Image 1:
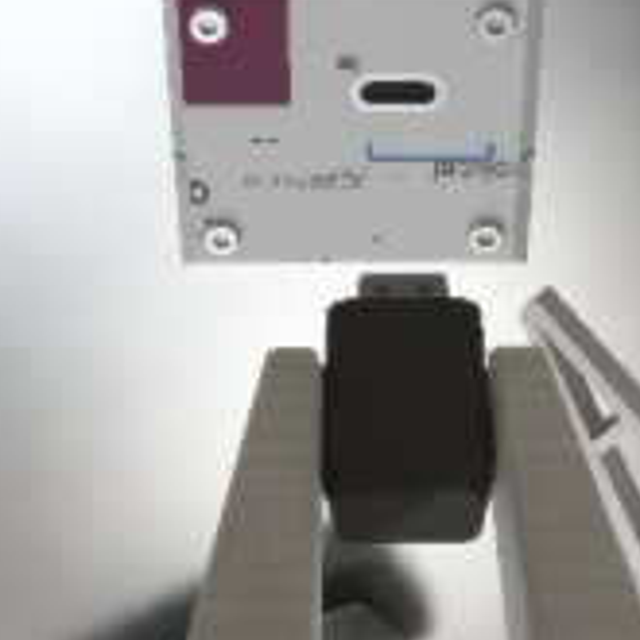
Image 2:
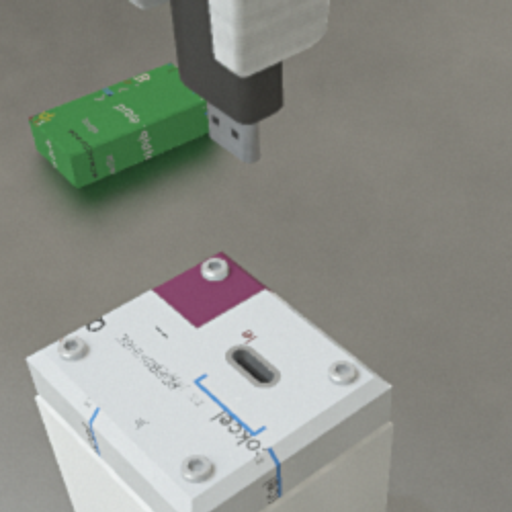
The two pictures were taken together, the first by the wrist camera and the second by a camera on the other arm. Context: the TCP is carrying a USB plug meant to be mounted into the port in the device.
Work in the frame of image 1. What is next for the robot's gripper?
It's lined up and straight, so slide it straight in.
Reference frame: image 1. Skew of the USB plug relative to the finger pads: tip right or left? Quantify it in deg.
1° right
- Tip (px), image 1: (402, 280)
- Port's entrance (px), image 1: (398, 93)
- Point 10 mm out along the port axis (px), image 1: (398, 134)
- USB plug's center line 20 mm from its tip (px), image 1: (406, 418)
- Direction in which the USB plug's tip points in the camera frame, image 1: [-0.08, -0.61, 0.79]
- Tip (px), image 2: (235, 147)
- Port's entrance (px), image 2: (252, 366)
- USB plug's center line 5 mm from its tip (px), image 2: (232, 110)
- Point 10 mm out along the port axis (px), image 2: (248, 318)
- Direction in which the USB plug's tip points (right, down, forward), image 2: [-0.02, 0.60, 0.80]
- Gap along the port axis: 38.4 mm
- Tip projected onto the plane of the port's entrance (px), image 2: (253, 366)
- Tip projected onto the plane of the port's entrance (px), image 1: (399, 93)
